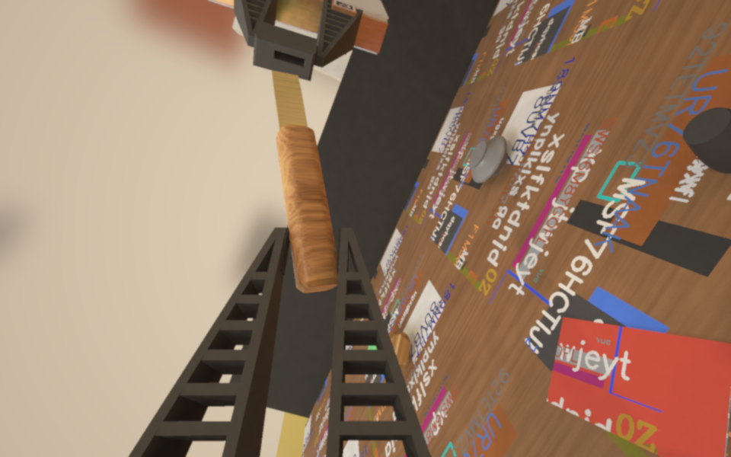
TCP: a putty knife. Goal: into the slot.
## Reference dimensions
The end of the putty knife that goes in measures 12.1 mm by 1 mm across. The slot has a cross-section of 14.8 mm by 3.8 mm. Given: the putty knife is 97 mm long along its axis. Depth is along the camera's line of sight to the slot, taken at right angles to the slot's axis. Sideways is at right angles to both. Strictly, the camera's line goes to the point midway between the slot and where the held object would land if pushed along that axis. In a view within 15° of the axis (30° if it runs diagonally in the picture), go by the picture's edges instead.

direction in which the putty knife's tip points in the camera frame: [-0.20, -0.93, 0.31]
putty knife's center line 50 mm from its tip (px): x=301, y=171
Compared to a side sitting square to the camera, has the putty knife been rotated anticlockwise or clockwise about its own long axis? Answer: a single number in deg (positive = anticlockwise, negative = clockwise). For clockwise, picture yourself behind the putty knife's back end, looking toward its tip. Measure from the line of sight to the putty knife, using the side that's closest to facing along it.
-20
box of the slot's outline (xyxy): [273, 50, 305, 67]
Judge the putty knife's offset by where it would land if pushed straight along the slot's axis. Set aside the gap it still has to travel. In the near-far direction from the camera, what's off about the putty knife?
It's too near the camera.
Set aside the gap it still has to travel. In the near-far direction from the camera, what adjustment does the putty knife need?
Move it farther from the camera.
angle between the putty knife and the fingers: 21°
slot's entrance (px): x=289, y=58
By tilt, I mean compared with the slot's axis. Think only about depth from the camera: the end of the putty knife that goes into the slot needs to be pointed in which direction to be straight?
Away from the camera
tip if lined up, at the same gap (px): x=284, y=77
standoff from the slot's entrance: 24 mm
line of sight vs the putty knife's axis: 45°
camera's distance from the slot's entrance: 18.7 cm
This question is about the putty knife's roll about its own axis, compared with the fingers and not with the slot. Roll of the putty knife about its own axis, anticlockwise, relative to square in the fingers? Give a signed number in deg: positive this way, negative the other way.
-25
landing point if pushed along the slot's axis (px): x=290, y=55
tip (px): x=285, y=73
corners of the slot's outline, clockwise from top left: x=274, y=50, x=305, y=59, x=303, y=67, x=273, y=58
